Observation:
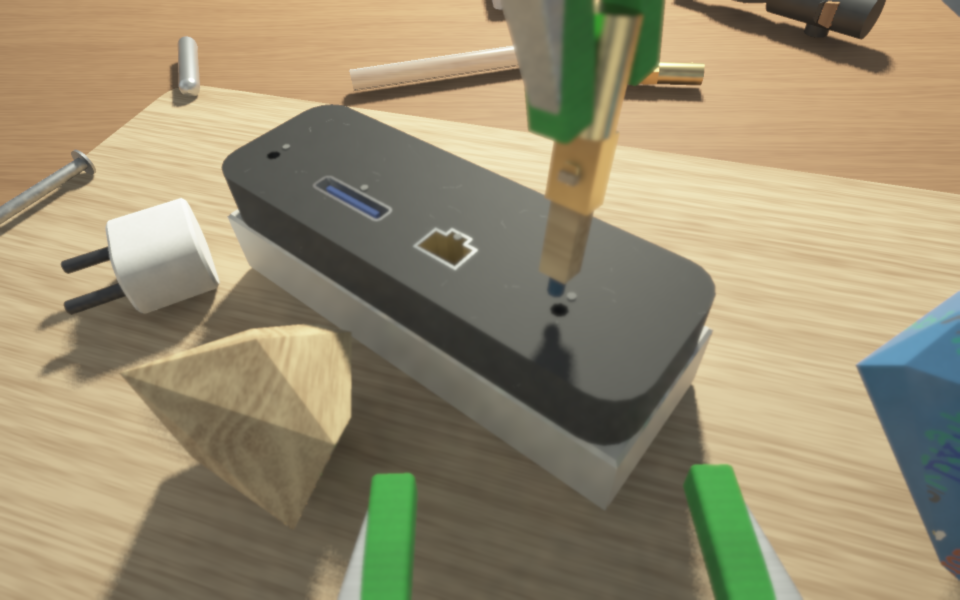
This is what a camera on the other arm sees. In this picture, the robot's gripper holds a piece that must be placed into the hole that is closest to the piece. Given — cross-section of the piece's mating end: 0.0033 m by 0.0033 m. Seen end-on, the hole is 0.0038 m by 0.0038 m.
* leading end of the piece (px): [555, 292]
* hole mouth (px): [559, 310]
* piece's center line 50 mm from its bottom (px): [605, 40]
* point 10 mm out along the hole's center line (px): [562, 277]
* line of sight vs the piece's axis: 54°
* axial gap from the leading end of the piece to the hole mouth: 0.46 cm
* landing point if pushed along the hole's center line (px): [554, 307]
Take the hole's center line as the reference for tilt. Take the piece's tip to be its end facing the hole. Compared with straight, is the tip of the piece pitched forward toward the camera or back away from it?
The tip is pitched forward toward the camera.
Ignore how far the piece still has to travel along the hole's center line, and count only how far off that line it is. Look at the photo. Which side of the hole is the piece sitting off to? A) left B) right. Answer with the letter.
A
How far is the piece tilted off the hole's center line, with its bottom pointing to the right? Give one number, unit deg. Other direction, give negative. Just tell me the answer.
-5
